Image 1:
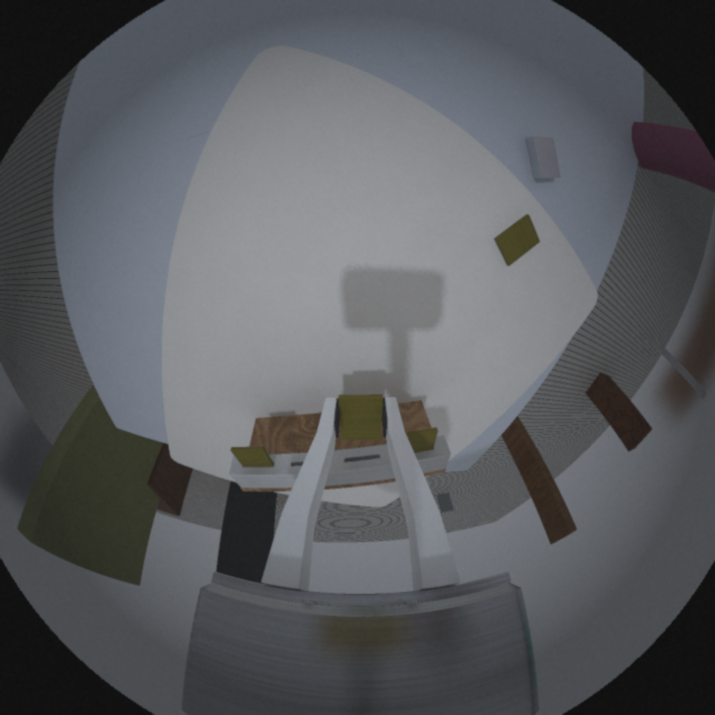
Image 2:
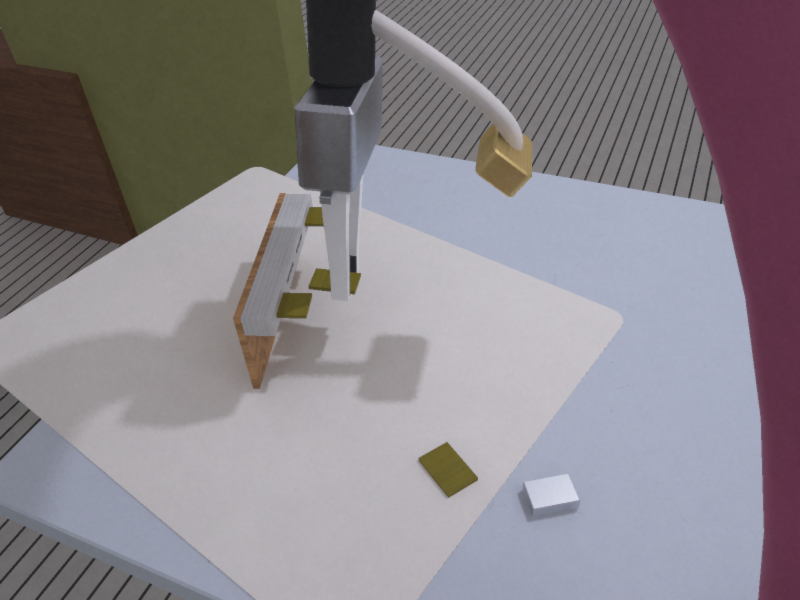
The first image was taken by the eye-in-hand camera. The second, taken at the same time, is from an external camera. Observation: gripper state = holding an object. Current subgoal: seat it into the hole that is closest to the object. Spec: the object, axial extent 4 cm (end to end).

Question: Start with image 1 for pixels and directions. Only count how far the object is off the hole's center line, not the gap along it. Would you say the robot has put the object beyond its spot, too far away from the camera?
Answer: Yes
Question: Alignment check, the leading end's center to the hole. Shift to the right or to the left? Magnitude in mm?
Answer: left, 1.1 mm
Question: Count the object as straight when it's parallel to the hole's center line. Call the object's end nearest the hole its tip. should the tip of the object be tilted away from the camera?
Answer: yes
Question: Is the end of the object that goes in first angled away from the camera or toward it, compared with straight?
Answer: toward
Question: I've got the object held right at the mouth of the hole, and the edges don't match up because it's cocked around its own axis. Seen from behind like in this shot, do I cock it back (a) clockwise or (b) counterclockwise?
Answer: b
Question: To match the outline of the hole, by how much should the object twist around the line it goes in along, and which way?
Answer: Anticlockwise, 5°.
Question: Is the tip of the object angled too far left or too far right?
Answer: Too far left
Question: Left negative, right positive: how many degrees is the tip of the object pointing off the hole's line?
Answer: -4°
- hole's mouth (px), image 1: (362, 458)
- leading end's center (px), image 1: (361, 438)
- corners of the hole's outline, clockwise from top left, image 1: (343, 458), (379, 453), (380, 457), (344, 462)
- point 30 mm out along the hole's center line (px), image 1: (359, 435)
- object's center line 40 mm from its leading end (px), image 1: (360, 396)
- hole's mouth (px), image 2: (290, 272)
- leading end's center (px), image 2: (312, 278)
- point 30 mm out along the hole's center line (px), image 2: (324, 273)
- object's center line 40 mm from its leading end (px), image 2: (357, 283)
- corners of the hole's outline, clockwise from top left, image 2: (293, 261), (293, 264), (287, 284), (286, 281)
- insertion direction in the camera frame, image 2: [-0.99, -0.02, 0.10]
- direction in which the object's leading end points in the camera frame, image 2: [-0.99, -0.12, 0.10]
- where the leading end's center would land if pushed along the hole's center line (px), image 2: (290, 278)
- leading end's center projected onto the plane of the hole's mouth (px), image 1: (362, 452)
